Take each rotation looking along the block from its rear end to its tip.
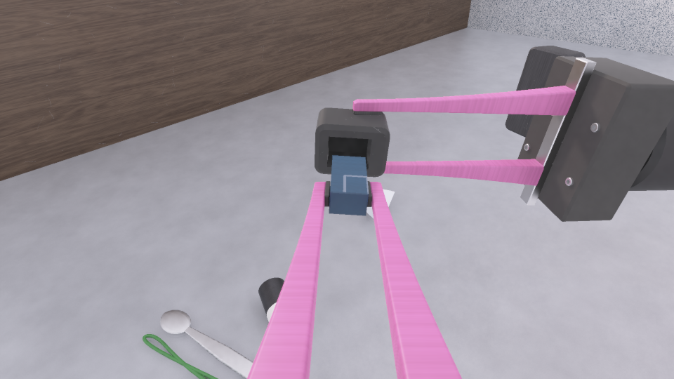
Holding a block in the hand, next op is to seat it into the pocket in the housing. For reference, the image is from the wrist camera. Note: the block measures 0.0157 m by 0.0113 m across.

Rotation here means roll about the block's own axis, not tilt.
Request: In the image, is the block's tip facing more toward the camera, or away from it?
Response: away

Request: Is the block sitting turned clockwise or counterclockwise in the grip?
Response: clockwise
